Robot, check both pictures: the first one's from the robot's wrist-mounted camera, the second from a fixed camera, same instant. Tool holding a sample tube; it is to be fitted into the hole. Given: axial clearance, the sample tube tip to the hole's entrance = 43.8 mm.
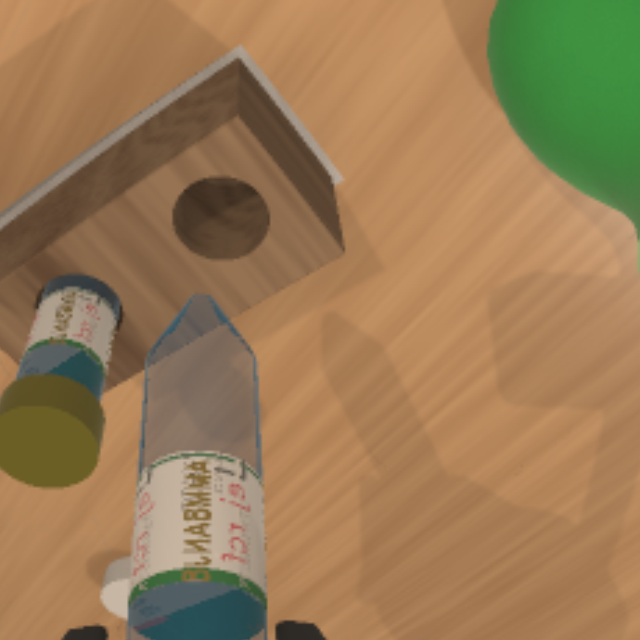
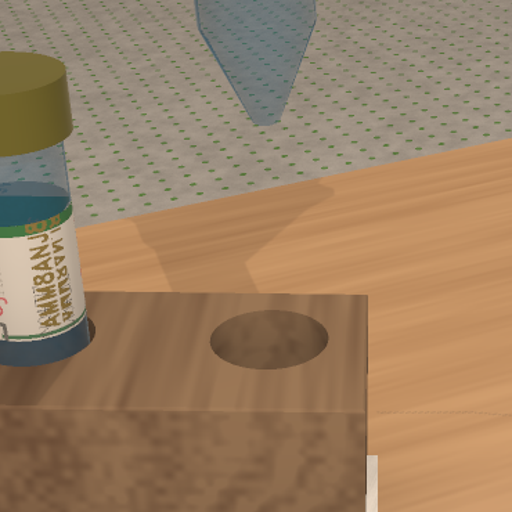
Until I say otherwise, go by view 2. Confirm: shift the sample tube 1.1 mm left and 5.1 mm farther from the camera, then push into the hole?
No. That move goes the wrong way. Tilt the sample tube's rear end 3° right and 6° farther from the camera, pivoting on its tip. Move the sample tube 1.1 mm left and 5.1 mm closer to the camera. Then slide it straight in.
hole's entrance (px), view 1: (220, 219)
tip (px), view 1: (201, 302)
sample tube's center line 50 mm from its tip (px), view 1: (199, 502)
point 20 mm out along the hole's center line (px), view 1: (218, 261)
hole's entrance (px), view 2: (269, 338)
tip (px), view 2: (266, 119)
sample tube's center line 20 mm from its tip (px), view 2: (256, 14)
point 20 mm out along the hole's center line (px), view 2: (265, 248)
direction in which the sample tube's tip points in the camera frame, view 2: [0.02, 0.78, 0.62]
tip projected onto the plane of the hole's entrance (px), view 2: (274, 325)
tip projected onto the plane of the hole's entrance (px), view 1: (209, 203)
